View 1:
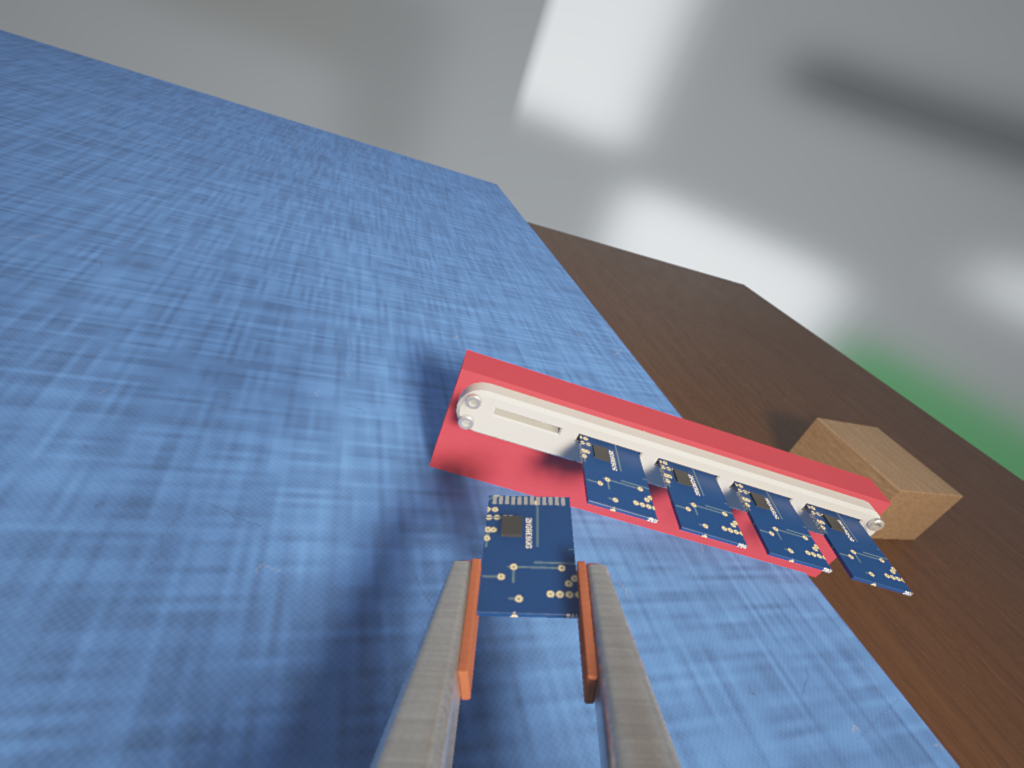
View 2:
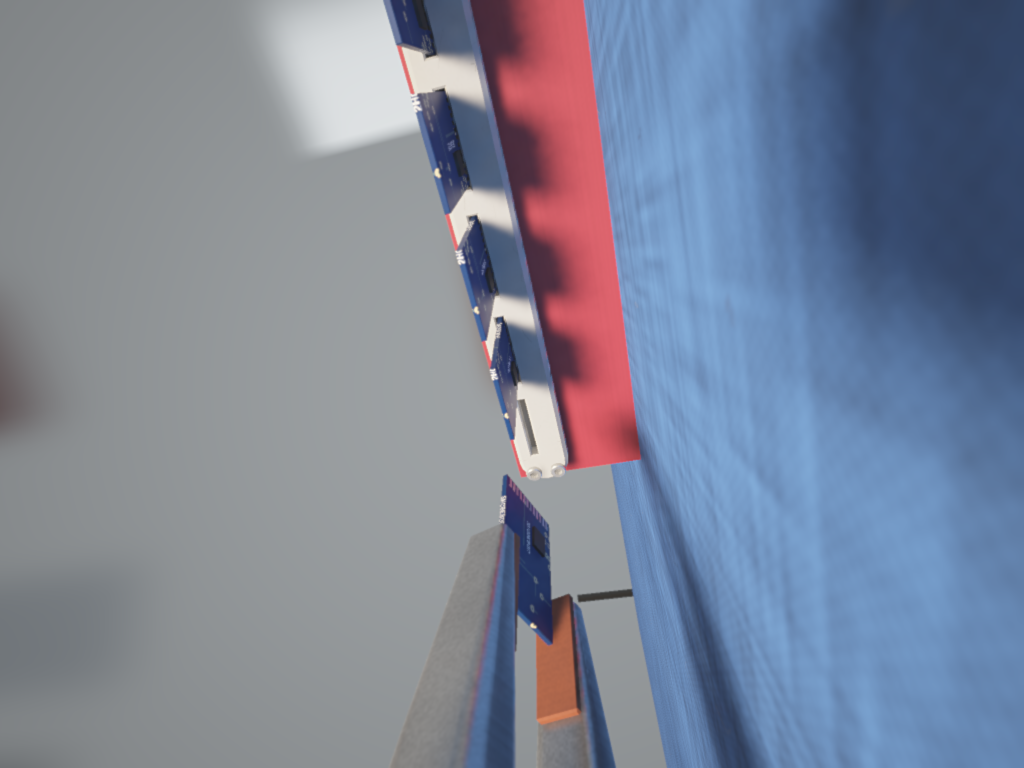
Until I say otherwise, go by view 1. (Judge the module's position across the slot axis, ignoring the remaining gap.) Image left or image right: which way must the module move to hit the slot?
Image left
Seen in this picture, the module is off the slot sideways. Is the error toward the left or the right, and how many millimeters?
Toward the right, 1.2 mm
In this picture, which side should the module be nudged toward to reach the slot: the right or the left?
It should be nudged toward the left.
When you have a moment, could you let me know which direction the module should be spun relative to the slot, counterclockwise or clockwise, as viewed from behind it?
Clockwise
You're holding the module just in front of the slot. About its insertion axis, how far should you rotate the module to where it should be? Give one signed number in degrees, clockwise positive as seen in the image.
+20°
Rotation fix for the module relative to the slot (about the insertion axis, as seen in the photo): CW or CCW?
CW
